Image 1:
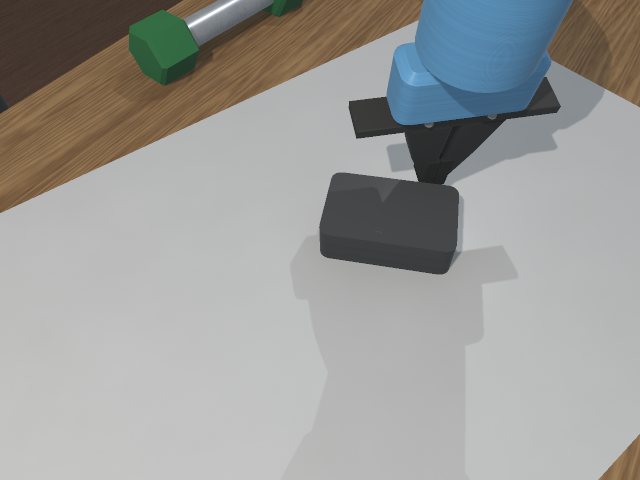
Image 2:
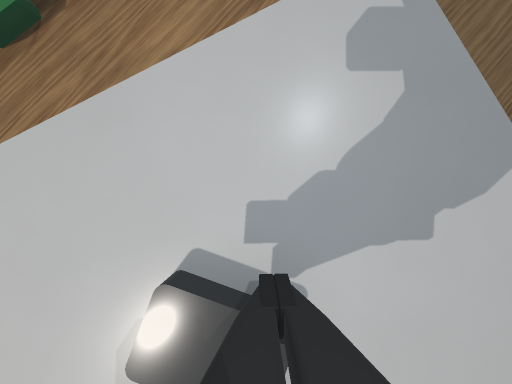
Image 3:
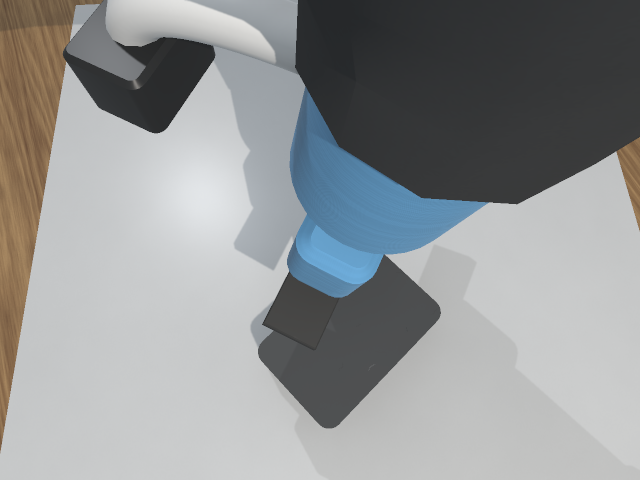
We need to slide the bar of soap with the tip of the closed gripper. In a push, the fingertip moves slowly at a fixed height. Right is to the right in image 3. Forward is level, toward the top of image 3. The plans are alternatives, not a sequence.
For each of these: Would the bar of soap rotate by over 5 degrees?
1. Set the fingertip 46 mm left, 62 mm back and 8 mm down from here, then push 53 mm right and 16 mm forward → No.
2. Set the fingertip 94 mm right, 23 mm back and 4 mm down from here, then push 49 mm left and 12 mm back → No.
